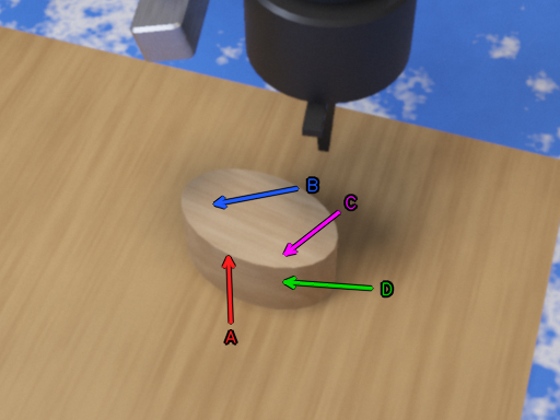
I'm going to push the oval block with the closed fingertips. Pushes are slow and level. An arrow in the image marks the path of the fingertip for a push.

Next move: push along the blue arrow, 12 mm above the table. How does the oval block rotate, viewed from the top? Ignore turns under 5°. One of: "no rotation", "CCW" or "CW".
CCW
